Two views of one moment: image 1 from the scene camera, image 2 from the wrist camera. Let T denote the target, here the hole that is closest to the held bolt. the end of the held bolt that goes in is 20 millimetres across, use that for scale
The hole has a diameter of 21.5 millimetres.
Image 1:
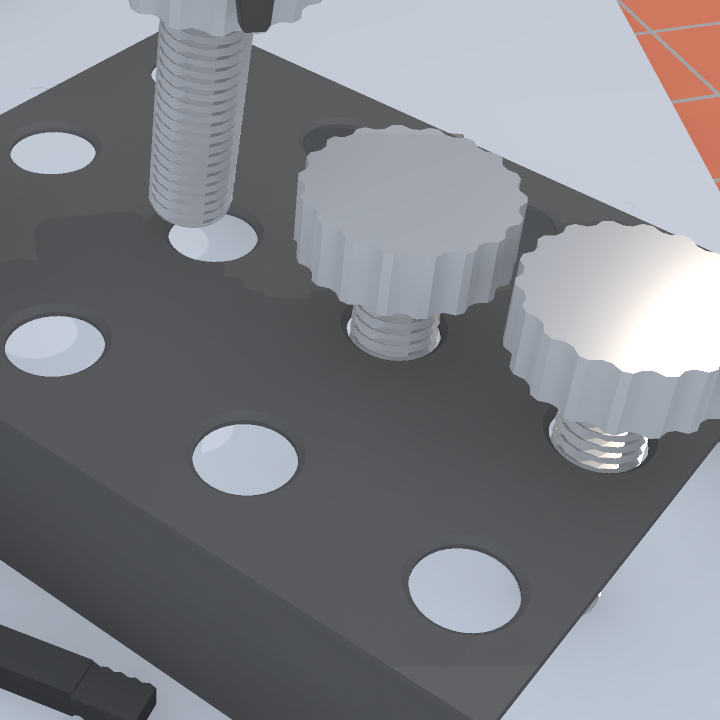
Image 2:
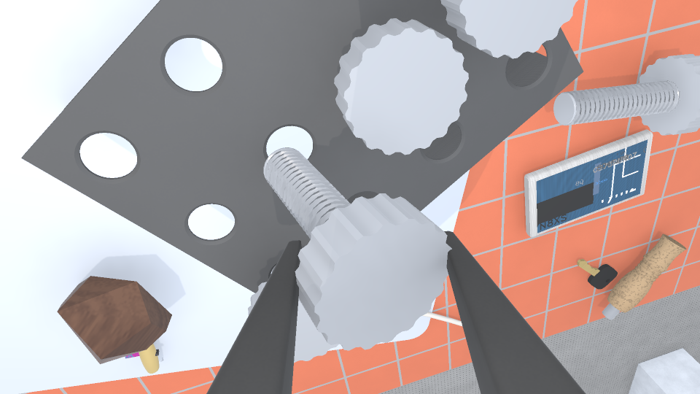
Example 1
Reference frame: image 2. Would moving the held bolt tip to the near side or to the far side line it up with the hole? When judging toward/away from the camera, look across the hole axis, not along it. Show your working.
Image 2: tip at [283, 167], hole at [290, 149]
Image 1: tip at [190, 198], hole at [213, 230]
Let g be the gap along the axis, d the offset away from image 2's camera, and s the offset to the right in image 2
s ≈ -5.1 mm
In image 2 it looks 6.6 mm out along the axis: 0.46 g + 0.89 d + 0.02 s = 6.6
In image 1 it looks 7.4 mm out along the axis: 0.8 g - 0.21 d - 0.56 s = 7.4
Solving: g = 6.7 mm, d = 4.0 mm
Final answer: near side
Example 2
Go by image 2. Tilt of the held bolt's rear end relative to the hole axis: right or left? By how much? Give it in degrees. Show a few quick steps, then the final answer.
Tip at [283, 167]
50 mm back along its center line: [332, 224]
If it were straight, that would be at [302, 233]
The difference has a component of 32.0 px right
At about 2.8 px/mm, that's 32.0 / 2.8 = 11.4 mm
Its rear end leans asin(11.4 / 50) = 13° that way, so its tip points left
Final answer: 13° right
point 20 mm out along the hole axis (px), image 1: [215, 160]
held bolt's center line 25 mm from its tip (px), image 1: [197, 123]
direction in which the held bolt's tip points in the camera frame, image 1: [-0.16, 0.58, 0.80]
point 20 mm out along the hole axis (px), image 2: [297, 170]
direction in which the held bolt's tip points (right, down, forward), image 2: [-0.47, -0.46, 0.76]
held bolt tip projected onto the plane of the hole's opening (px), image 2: [282, 160]
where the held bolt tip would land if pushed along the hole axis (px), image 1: [189, 221]
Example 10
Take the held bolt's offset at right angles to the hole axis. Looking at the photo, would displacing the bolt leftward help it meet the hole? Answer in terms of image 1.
No
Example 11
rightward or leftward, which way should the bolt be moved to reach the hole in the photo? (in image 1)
rightward
